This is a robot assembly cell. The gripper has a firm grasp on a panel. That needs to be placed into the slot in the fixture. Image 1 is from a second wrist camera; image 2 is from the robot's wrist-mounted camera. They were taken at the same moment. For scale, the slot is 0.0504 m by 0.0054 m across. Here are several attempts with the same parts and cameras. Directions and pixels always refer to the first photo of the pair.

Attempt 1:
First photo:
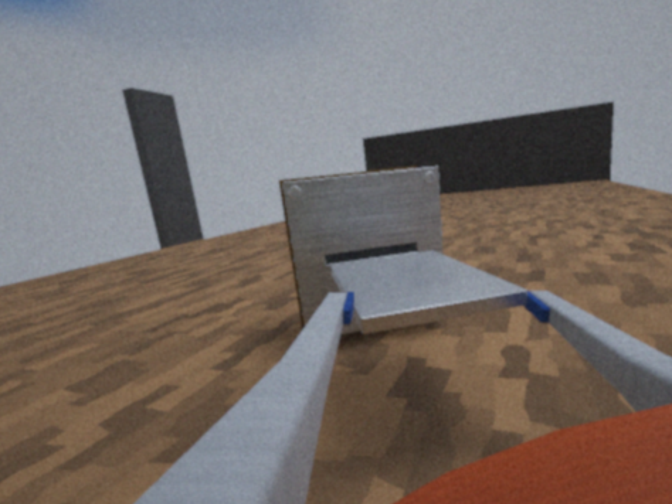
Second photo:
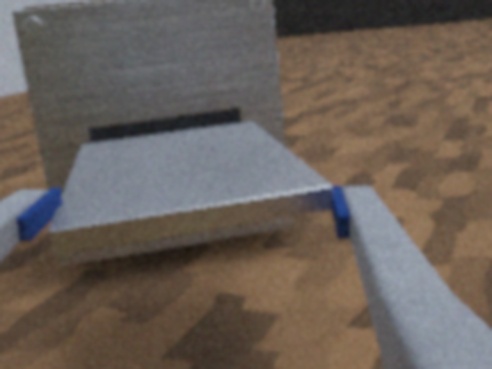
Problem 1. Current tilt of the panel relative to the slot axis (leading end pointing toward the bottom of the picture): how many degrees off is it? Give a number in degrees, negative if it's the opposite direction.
0.0
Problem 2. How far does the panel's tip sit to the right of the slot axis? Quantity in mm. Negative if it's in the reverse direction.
0
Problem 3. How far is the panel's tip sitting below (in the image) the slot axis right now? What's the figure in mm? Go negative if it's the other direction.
0
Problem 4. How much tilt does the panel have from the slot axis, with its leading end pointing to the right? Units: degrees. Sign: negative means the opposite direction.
0.0
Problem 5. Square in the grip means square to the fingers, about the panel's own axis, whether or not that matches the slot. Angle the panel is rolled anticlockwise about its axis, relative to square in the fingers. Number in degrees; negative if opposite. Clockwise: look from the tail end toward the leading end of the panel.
5.3
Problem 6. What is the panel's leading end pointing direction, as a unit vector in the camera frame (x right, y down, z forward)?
[-0.21, -0.23, 0.95]

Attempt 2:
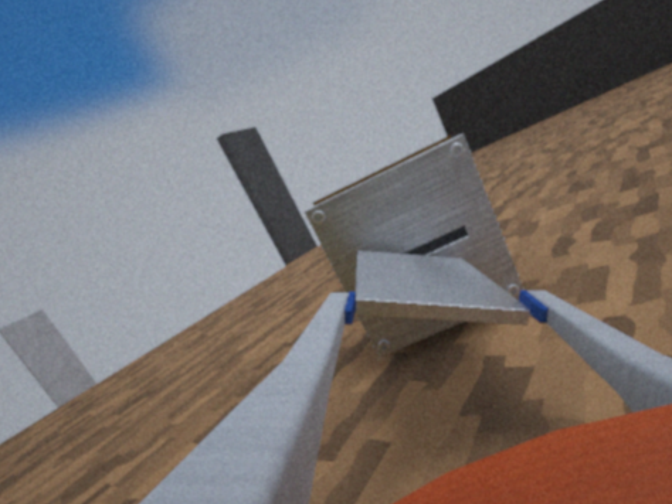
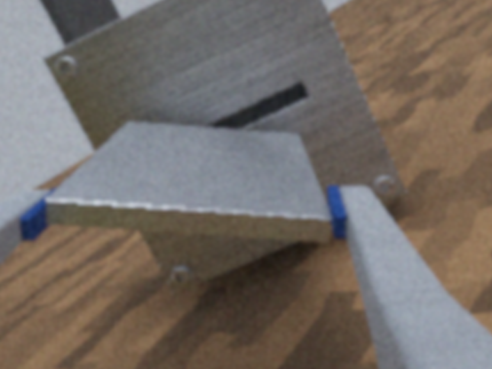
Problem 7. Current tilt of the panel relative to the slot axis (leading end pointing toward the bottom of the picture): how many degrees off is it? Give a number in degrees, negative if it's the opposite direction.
1.3
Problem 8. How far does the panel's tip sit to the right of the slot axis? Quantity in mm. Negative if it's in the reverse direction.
-4
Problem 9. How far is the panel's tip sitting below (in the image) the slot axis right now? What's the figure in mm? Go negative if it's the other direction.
2
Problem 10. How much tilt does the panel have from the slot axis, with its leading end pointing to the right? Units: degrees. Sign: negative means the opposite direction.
-2.9
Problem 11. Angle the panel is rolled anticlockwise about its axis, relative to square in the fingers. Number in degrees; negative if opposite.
-5.4
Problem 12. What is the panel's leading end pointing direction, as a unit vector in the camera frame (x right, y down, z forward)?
[-0.04, -0.25, 0.97]

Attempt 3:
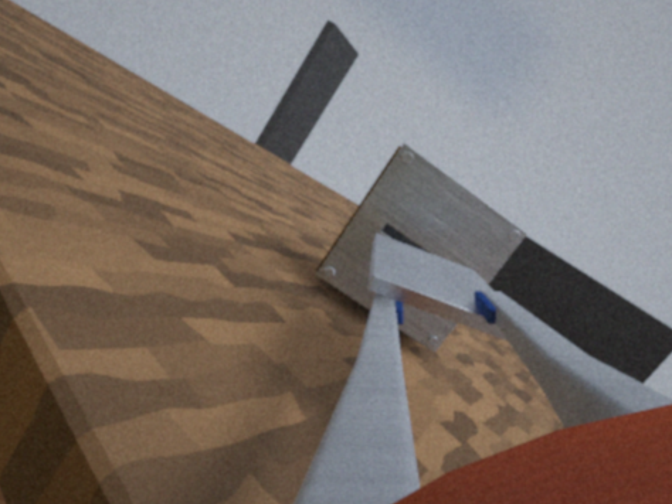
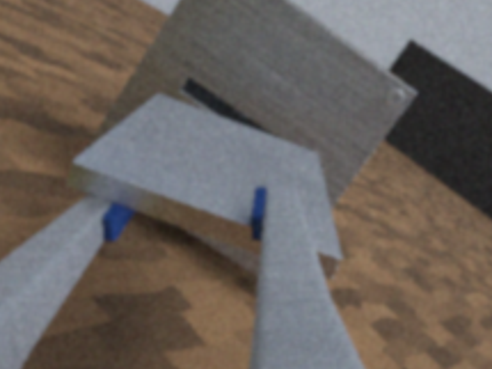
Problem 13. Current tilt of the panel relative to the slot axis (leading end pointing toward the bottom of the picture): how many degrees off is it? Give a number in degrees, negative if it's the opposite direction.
-2.5
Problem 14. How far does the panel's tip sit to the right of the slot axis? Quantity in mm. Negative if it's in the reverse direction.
-2
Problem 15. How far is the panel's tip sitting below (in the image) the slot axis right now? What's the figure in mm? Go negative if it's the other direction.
-3
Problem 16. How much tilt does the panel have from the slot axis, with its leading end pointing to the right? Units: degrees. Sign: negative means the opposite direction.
0.5
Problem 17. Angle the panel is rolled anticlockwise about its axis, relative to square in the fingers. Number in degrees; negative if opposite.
-21.5
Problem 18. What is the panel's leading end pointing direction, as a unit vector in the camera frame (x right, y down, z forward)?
[0.01, -0.27, 0.96]
